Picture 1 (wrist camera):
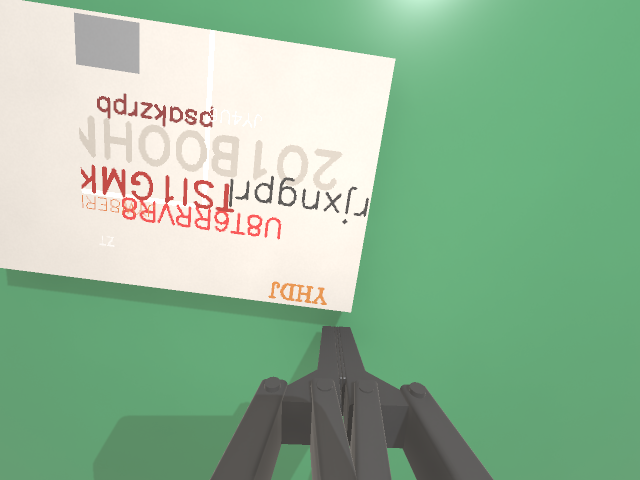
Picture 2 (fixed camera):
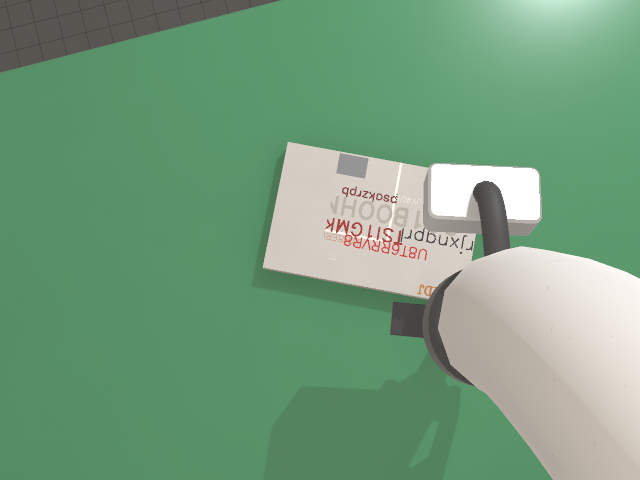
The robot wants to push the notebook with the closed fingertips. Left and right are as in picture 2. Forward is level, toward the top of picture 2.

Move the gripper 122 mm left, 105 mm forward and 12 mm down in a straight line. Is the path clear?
No
